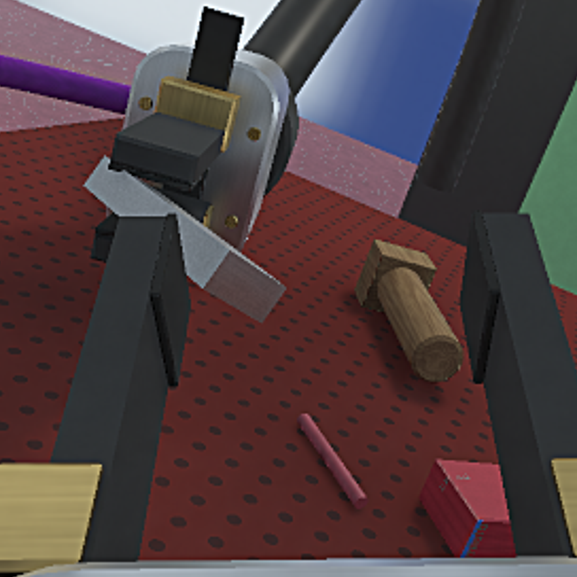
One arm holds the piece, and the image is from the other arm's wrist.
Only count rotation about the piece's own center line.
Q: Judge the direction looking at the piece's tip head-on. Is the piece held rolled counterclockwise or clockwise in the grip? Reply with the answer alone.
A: clockwise
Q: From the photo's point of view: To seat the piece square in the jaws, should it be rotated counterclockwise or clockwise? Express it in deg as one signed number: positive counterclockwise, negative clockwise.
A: 26
